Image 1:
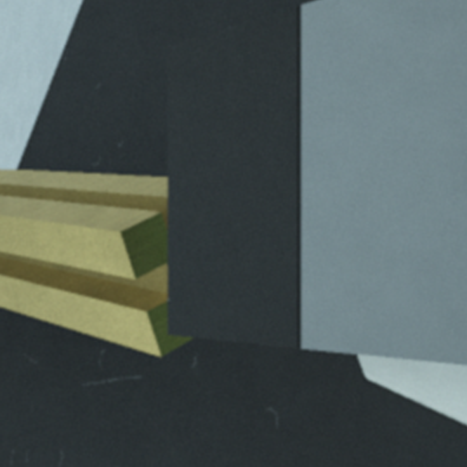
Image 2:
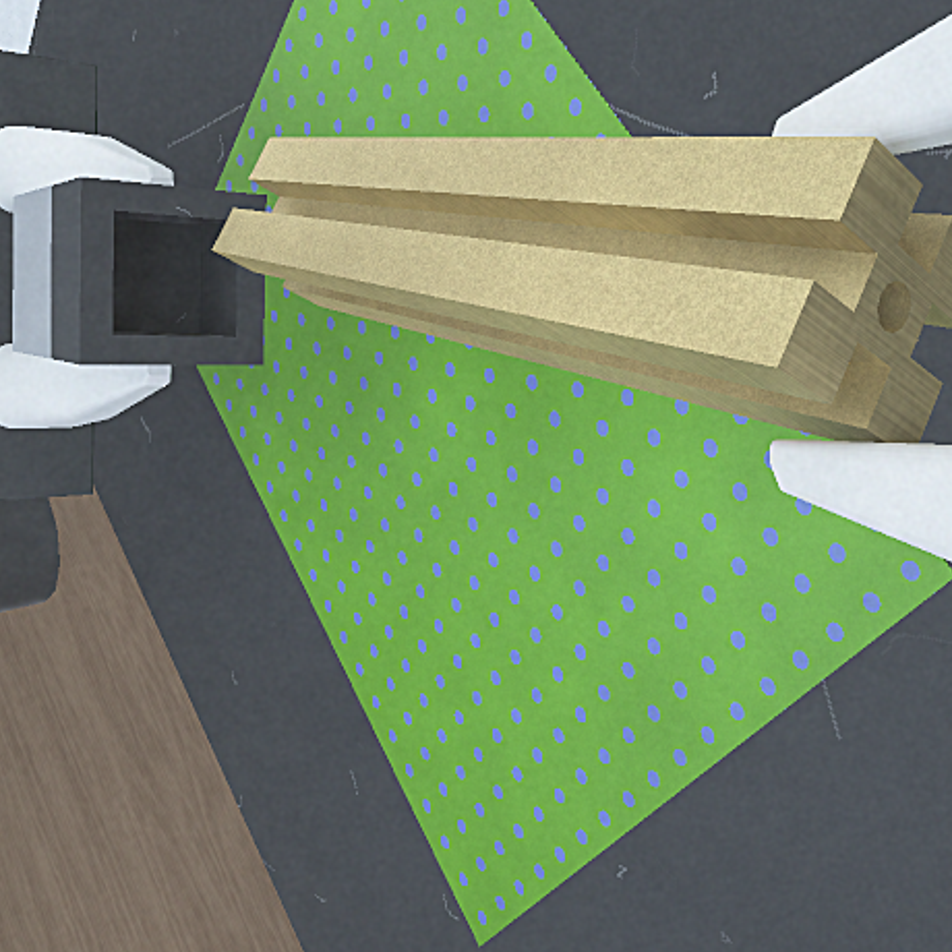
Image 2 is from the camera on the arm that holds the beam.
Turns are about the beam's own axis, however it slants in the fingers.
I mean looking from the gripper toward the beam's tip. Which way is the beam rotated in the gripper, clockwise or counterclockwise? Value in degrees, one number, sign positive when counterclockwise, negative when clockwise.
-23
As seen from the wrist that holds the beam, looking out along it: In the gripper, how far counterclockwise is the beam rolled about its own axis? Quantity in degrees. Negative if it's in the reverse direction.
-23
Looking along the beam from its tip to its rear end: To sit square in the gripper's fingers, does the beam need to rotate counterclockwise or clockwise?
clockwise
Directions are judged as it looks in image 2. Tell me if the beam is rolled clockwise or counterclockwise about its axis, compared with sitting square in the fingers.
clockwise
